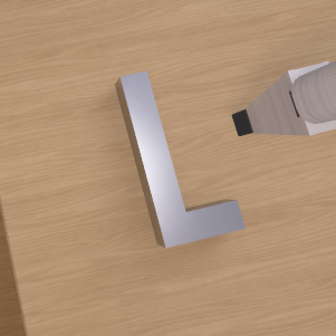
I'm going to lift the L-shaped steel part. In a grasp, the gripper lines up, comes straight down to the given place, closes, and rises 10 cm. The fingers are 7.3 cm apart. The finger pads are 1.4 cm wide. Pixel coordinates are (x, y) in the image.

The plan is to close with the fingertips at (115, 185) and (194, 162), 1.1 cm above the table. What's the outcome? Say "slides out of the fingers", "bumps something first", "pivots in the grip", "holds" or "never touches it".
holds
